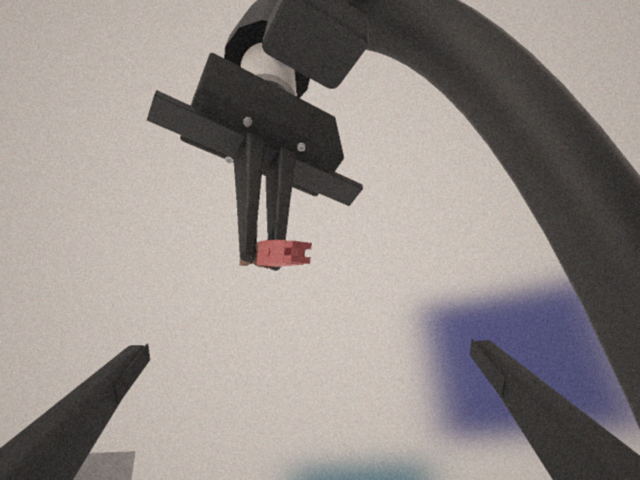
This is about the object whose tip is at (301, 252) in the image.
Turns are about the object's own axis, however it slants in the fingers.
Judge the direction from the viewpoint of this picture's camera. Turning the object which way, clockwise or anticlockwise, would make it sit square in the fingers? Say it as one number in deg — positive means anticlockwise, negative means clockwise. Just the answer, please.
-12
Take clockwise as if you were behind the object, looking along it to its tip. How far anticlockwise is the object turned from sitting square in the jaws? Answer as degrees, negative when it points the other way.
-12
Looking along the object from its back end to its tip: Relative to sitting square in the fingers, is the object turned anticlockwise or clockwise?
clockwise
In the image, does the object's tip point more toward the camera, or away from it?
toward
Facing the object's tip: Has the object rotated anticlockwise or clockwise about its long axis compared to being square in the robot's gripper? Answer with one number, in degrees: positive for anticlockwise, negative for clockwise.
12
